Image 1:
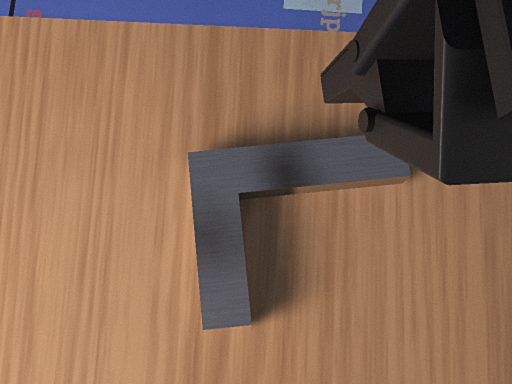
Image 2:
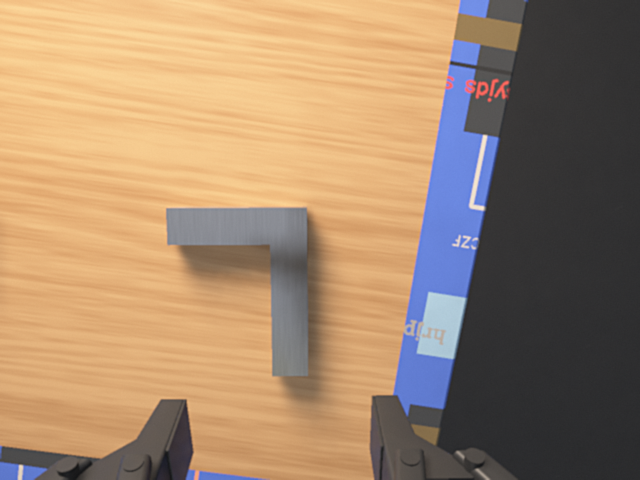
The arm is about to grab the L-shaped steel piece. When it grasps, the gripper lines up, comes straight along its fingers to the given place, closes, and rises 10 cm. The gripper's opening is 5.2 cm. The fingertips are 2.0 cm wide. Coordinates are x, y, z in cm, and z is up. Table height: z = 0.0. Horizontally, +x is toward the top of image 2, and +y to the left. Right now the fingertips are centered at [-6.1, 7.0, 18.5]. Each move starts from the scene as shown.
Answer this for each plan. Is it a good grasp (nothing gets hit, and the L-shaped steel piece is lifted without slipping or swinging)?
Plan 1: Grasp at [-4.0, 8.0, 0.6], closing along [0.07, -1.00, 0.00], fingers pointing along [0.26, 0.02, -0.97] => Yes.
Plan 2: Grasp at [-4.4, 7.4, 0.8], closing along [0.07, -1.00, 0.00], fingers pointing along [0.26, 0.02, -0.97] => Yes.
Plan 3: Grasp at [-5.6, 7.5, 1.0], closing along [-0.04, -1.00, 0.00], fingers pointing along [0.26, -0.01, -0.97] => Yes.
